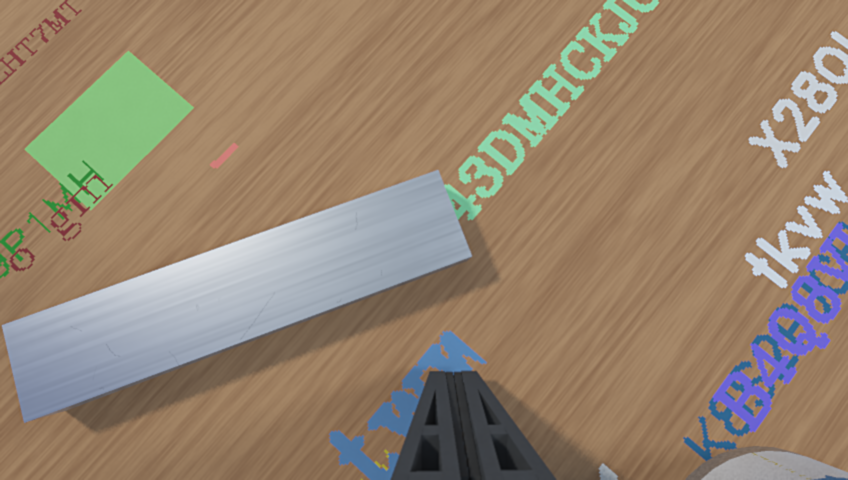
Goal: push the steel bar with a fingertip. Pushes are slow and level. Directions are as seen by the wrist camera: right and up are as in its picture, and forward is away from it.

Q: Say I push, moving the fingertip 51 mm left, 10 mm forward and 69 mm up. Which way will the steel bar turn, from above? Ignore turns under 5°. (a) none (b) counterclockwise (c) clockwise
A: b

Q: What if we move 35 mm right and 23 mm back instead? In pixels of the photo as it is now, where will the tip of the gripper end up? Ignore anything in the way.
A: [607, 432]
